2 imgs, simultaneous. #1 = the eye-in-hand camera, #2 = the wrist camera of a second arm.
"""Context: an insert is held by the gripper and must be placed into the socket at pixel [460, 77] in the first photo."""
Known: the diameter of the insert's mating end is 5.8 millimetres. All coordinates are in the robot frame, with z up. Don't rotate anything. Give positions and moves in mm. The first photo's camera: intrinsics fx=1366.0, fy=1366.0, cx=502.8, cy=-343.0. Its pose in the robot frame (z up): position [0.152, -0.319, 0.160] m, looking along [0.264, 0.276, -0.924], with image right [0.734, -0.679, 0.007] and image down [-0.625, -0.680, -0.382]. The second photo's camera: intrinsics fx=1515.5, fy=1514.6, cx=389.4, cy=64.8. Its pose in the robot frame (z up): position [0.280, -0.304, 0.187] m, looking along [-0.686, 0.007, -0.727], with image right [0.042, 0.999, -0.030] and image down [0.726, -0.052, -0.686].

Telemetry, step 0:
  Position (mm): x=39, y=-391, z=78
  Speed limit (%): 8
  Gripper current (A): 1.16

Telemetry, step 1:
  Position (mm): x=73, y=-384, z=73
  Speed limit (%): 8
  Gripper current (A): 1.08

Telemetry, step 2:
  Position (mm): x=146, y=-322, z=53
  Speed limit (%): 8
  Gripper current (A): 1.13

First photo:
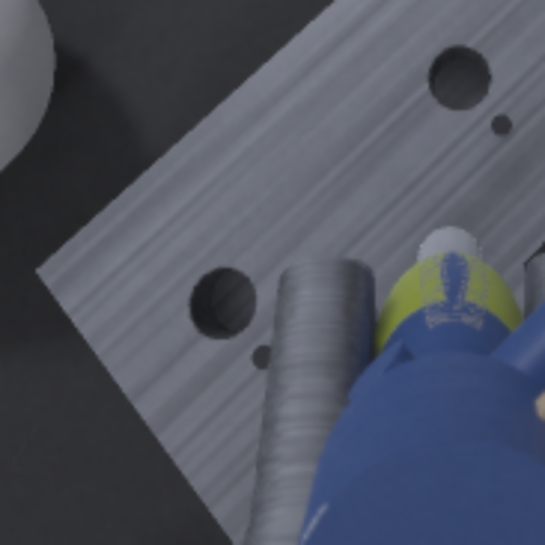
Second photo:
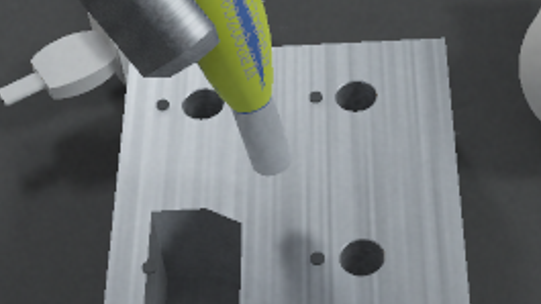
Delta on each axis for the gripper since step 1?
x=73, y=62, z=-20

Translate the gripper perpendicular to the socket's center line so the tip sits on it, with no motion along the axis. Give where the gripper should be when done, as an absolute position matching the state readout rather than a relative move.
x=157, y=-310, z=53

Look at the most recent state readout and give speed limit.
8%

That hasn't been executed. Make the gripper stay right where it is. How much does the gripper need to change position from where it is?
x=0, y=0, z=0
